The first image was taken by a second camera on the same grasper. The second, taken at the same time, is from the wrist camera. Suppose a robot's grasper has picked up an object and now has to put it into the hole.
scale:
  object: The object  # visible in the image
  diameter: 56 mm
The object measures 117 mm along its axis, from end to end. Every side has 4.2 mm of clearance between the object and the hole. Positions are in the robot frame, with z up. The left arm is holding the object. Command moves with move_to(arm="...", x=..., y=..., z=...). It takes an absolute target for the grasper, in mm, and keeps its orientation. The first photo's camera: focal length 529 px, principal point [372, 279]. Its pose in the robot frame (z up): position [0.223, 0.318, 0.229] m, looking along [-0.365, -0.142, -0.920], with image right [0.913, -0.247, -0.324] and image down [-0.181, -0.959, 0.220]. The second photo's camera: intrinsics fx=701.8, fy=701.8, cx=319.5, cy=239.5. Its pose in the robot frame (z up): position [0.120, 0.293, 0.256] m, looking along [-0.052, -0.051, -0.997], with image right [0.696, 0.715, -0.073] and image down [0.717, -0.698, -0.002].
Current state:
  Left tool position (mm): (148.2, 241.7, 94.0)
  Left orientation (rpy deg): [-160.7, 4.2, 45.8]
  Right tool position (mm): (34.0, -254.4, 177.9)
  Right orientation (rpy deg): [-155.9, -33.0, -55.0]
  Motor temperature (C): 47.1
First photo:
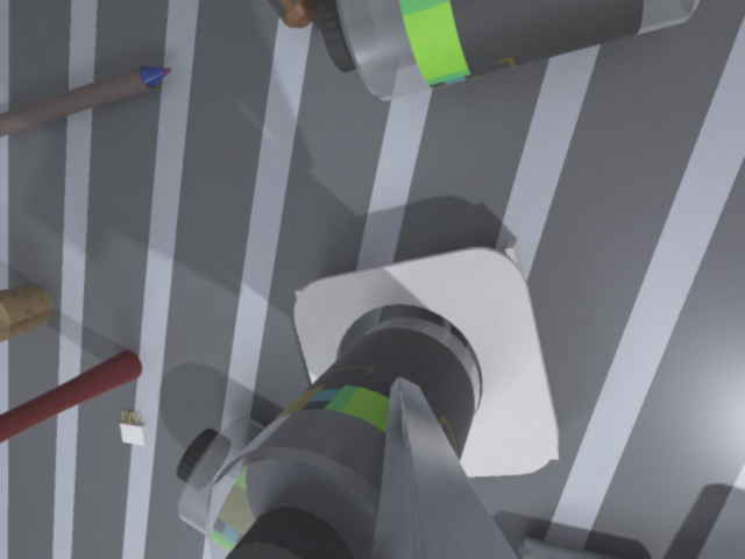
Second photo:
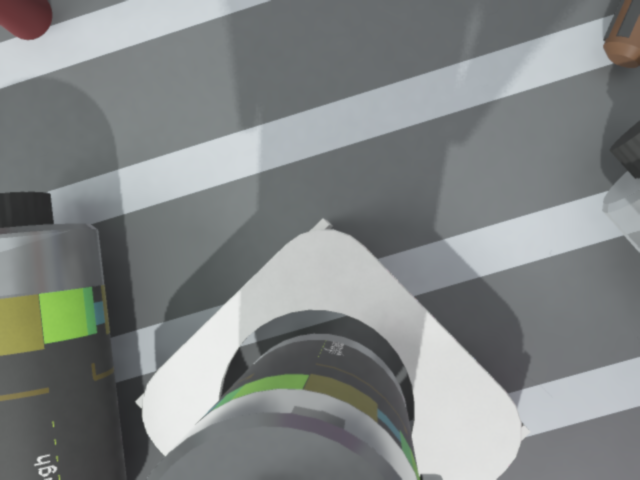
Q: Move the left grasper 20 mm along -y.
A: move_to(arm="left", x=148.2, y=221.7, z=94.0)
